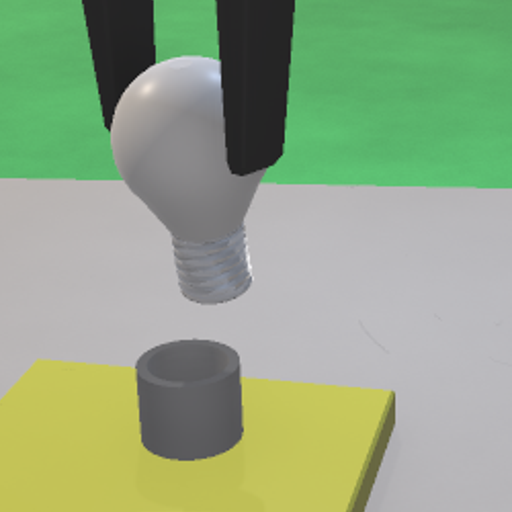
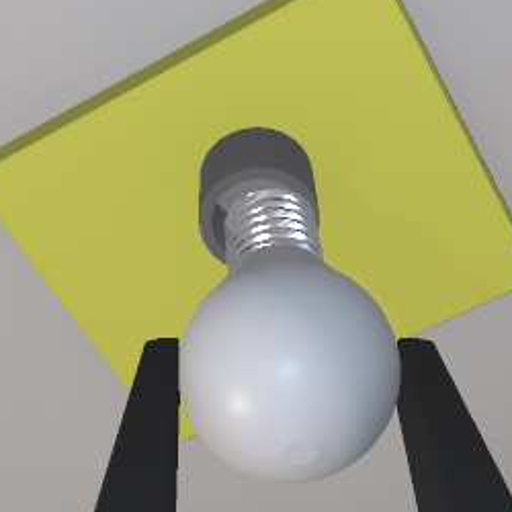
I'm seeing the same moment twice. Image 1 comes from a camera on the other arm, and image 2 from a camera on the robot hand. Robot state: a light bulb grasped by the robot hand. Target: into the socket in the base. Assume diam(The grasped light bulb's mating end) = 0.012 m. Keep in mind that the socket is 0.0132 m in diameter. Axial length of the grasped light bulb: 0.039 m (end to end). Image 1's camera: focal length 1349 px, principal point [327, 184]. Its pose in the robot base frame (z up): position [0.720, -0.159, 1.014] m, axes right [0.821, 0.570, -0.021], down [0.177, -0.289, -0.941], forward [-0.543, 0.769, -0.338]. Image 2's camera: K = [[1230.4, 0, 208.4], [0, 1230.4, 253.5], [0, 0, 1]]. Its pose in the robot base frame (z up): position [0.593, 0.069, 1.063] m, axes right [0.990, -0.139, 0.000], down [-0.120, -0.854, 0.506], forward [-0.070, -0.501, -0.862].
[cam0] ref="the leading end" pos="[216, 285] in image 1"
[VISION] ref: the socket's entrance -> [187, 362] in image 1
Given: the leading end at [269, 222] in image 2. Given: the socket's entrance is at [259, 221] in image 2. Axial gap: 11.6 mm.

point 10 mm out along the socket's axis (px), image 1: [184, 306]
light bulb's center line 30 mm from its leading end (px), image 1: [189, 117]
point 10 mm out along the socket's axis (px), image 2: [262, 258]
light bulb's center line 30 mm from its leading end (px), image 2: [291, 392]
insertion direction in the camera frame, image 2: [0.00, -0.51, 0.86]
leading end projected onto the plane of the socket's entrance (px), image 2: [266, 180]
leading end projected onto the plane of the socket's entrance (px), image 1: [220, 350]
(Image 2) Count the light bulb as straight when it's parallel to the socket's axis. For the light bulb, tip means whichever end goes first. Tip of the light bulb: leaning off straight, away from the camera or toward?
Toward
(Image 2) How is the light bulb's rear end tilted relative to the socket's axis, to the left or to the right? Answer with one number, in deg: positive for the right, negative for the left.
1.5
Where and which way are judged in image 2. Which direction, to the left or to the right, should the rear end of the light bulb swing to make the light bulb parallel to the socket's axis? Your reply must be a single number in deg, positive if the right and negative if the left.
-1.5
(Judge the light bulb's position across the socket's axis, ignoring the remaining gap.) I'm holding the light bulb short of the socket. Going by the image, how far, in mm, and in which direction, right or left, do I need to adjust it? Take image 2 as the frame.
1.4 mm, left
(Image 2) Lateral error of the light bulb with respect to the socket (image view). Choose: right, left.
Right
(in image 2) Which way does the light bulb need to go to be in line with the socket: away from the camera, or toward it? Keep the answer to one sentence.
It needs to go away from the camera.
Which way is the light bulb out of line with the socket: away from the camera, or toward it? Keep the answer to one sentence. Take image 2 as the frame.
It is out of line toward the camera.
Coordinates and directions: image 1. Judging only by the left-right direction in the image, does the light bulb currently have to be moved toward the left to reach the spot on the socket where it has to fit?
Yes
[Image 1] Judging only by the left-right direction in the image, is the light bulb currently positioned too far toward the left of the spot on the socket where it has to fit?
No
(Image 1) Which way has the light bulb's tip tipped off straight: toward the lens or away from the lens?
Away from the lens, by 7.7°.
